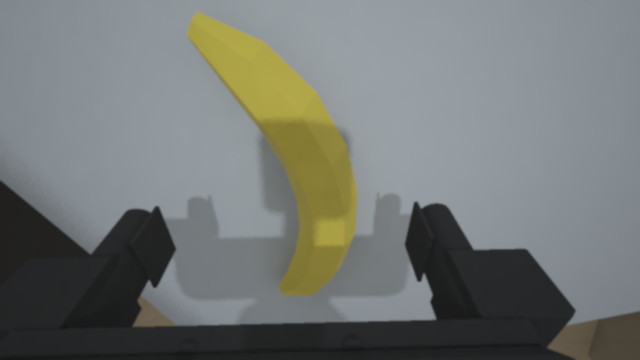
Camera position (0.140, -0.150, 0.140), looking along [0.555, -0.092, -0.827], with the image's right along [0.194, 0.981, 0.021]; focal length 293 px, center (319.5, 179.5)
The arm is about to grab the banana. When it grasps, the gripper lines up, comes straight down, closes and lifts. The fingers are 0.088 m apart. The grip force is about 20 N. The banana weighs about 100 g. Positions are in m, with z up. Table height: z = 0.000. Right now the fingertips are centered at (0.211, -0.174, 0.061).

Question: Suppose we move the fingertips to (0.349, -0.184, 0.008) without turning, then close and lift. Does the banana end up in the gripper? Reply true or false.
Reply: false

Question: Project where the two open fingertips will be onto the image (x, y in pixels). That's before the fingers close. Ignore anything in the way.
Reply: (269, 309) and (382, 307)
